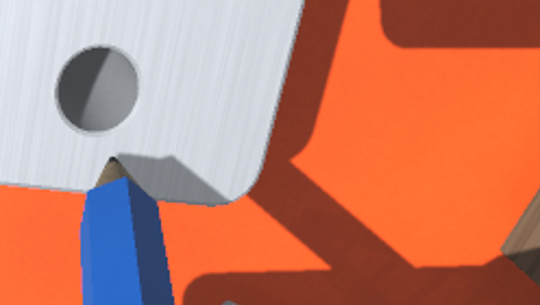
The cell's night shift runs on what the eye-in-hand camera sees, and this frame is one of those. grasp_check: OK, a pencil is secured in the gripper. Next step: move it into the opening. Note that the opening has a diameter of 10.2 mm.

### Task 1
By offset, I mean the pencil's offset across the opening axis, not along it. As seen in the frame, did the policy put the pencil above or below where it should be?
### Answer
Below
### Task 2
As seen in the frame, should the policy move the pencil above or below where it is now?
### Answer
Above
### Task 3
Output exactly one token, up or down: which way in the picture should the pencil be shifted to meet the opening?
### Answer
up
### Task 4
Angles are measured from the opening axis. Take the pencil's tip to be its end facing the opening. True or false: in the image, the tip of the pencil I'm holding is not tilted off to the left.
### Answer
True
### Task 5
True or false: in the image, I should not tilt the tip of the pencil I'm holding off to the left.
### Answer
False
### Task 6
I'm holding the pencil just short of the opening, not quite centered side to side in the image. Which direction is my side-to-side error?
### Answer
Rightward.
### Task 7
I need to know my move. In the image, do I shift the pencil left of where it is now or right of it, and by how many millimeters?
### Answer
Left of it, 1 mm
